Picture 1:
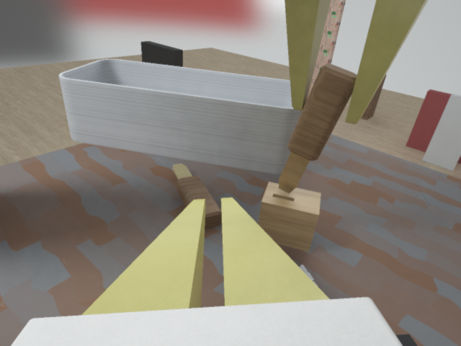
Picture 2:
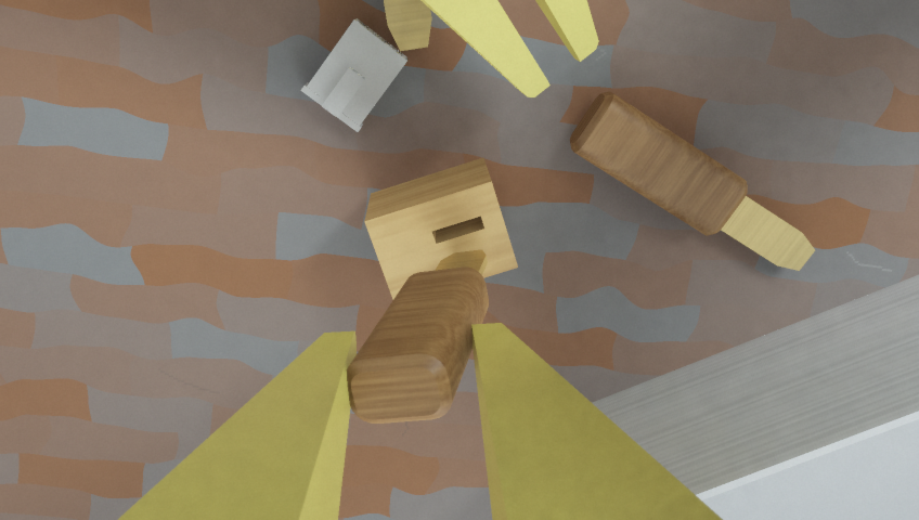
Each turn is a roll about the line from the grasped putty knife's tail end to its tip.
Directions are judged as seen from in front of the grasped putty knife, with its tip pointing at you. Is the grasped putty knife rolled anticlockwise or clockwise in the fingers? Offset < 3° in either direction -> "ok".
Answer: clockwise
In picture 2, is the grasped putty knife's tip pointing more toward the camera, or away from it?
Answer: away
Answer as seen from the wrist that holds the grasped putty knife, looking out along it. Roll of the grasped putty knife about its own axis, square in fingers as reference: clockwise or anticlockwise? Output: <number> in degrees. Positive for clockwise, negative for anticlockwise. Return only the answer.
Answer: -8
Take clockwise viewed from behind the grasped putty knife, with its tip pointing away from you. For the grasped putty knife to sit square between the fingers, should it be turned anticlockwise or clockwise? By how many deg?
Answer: 8° clockwise
